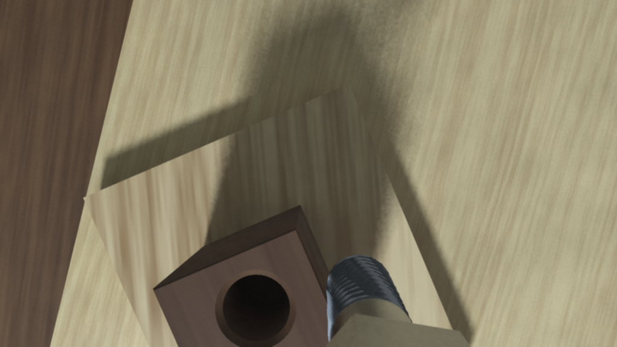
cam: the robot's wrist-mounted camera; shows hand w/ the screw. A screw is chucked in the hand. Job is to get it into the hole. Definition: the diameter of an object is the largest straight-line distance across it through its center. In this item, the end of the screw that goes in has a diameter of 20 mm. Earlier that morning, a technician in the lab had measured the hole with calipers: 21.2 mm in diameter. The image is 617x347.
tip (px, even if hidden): [358, 284]
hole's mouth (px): [255, 309]
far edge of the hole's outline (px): [255, 343]
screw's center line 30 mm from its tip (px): [369, 327]
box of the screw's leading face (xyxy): [328, 255, 388, 313]
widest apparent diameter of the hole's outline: 68 px
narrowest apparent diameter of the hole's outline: 67 px
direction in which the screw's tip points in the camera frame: [0.02, -0.11, 0.99]
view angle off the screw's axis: 20°
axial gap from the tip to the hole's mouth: 2.5 mm
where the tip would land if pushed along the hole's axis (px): [357, 282]
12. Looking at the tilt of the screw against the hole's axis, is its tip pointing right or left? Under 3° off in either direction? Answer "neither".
neither
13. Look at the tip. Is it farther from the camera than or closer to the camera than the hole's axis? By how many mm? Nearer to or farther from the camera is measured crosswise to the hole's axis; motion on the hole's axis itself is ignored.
closer, 8.9 mm
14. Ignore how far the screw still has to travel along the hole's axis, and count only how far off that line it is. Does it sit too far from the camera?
No.
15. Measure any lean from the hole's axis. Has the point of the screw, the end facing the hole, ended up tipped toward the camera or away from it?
Toward the camera
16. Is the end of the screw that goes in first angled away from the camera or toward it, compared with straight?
toward
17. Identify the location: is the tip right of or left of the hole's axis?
right
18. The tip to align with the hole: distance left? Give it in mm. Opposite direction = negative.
31.4
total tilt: 4°
